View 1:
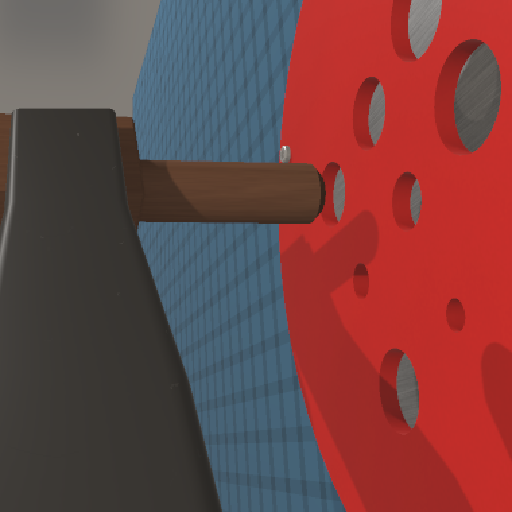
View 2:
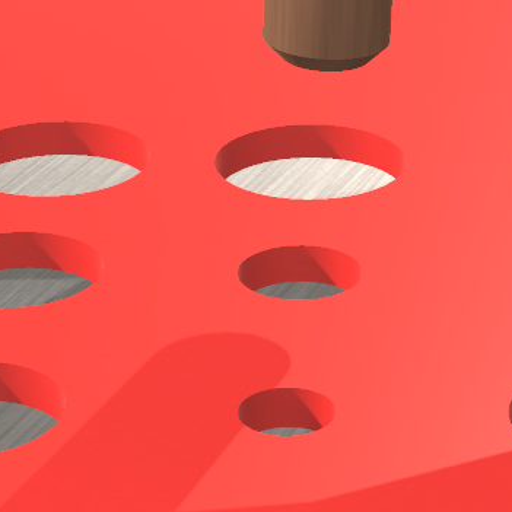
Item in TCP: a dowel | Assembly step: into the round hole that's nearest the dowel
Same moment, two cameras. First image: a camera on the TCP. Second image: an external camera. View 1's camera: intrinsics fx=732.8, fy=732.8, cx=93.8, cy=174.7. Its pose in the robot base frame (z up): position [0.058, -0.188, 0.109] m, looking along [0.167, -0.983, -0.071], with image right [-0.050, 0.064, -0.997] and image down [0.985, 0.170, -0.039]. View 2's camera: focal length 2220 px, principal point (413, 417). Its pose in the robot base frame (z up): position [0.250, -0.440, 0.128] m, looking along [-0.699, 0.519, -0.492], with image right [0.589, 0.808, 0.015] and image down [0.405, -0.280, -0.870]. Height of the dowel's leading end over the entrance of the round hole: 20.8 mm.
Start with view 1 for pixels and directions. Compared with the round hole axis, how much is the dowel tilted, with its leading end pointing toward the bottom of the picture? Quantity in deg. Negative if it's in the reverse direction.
-1.2
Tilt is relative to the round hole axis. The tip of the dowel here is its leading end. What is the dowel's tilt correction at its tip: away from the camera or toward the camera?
The tip needs 2.1° toward the camera.
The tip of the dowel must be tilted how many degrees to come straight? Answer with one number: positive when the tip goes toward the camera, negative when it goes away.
+2.1°
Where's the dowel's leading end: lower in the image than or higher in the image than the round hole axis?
higher
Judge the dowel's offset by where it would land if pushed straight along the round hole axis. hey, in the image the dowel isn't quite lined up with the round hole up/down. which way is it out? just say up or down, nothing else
up
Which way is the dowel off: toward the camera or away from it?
Toward the camera, 5 mm.
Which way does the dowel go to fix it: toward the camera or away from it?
Away from the camera, 5 mm.
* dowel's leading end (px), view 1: (316, 193)
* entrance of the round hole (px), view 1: (406, 201)
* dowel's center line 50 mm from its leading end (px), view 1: (66, 189)
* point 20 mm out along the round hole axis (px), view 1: (312, 197)
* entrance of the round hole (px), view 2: (299, 271)
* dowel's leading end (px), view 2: (325, 56)
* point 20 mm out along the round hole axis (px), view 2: (297, 78)
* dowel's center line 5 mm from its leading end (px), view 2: (327, 5)
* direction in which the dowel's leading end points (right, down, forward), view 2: [-0.05, 0.88, 0.48]
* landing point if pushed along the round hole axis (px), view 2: (326, 255)
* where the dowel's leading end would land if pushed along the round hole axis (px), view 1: (417, 197)
